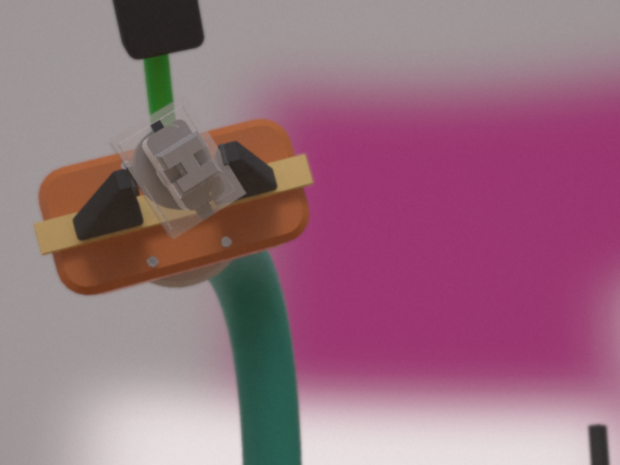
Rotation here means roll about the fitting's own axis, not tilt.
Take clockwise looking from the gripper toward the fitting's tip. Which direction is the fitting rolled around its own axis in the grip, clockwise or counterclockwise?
clockwise
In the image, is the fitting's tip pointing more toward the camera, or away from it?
toward
